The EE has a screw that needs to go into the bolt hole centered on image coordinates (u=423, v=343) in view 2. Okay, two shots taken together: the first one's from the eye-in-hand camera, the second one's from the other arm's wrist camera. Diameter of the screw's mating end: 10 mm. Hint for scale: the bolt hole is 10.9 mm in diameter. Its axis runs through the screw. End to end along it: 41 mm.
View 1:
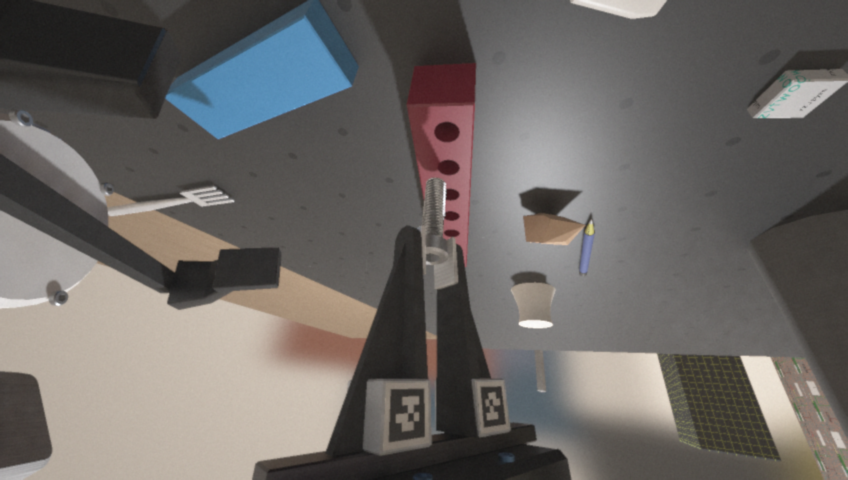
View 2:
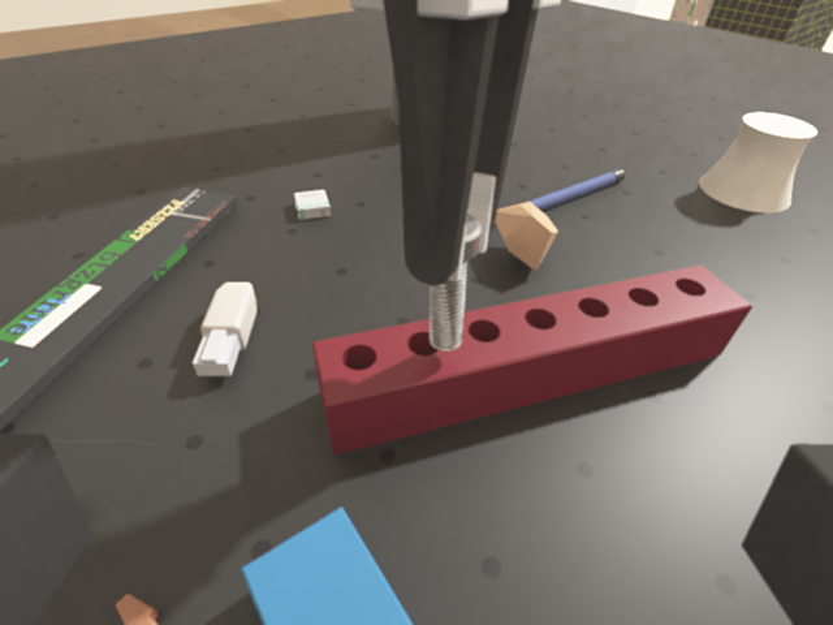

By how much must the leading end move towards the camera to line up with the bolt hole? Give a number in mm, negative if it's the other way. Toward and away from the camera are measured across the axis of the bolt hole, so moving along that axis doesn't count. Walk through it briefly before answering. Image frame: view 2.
View 2: leading end at (445, 340), bolt hole at (423, 343)
View 1: leading end at (435, 183), bolt hole at (448, 167)
Let g be the gap along the axis, d the offset away from view 2's camera, and s the offset to the right in view 2
s ≈ 6.7 mm
In view 2 it looks 1.3 mm out along the axis: 0.7 g + 0.72 d - 0.02 s = 1.3
In view 1 it looks -5.6 mm across the axis (right is positive): 0.95 d - 0.3 s = -5.6
Solving: g = 5.9 mm, d = -3.8 mm
Answer: -3.8
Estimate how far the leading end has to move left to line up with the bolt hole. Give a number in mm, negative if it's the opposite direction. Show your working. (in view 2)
Leading end at (445, 340), bolt hole at (423, 343)
Gap along the axis ≈ 5.9 mm
Pushed straight in, it lands at (444, 353)
Its miss has a component of 21.0 px right
Scale that way ≈ 3.13 px/mm
Offset = 21.0 / 3.13 = 6.7 mm
Answer: 6.7
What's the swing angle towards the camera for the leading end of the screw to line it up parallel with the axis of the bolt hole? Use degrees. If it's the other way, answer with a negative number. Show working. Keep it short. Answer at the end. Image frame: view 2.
Leading end at (445, 340)
20 mm back along its center line: (447, 289)
If it were straight, that would be at (450, 290)
The difference has a component of 0.8 px away from the camera
At about 2.26 px/mm, that's 0.8 / 2.26 = 0.4 mm
Its tail end leans asin(0.4 / 20) = 1° that way, so its leading end points towards the camera
Answer: -1
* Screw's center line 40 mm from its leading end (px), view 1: (430, 255)
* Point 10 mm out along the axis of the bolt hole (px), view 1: (447, 183)
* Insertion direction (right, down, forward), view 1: [0.10, -0.88, 0.47]
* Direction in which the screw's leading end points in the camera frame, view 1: [0.08, -0.86, 0.50]
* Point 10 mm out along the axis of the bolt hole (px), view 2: (425, 320)
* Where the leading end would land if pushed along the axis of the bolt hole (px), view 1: (436, 174)
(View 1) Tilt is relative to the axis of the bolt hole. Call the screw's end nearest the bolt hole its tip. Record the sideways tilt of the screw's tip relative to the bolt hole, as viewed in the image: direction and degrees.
Left, 2°
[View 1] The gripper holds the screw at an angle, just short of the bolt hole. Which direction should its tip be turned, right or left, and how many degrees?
Right, 2 degrees
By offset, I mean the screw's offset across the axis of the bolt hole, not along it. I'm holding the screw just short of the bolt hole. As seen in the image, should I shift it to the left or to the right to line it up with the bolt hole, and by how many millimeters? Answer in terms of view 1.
To the right, 5.4 mm
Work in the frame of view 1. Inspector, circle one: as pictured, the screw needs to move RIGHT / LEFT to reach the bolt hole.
Right
